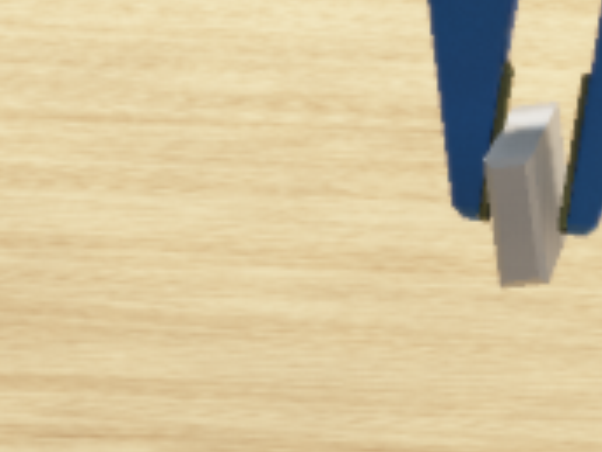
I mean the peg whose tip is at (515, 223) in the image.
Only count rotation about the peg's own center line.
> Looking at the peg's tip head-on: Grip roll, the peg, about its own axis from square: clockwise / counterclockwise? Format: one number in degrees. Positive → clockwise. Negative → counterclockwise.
-16
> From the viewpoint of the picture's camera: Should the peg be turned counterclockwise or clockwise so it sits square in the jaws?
Clockwise
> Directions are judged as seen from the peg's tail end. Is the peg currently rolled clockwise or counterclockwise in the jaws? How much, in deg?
Clockwise, 16°
